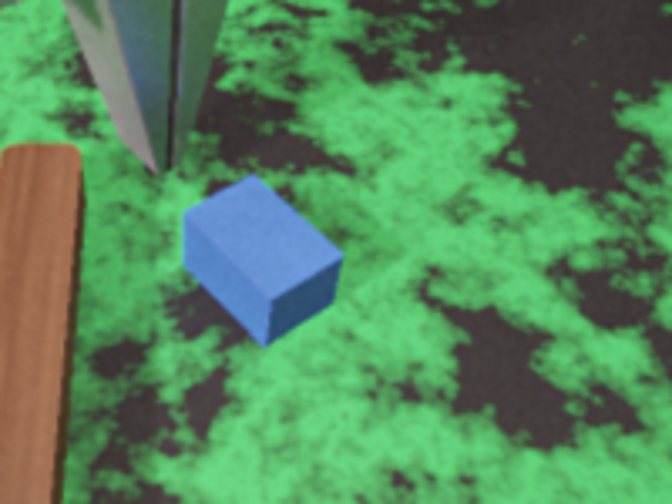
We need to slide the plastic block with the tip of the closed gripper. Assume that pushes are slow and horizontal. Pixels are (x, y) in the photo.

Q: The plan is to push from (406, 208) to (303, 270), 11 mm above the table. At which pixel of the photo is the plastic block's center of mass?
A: (259, 259)

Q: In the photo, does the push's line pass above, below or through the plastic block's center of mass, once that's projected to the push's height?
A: Below it

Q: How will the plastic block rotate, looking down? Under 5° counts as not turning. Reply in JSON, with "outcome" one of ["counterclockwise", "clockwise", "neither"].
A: {"outcome": "clockwise"}
